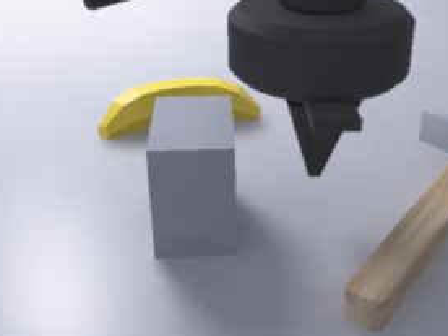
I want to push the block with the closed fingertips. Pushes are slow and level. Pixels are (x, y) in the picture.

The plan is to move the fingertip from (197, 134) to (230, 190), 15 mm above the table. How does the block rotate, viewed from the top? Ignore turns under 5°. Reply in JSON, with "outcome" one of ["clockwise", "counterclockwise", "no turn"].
{"outcome": "clockwise"}
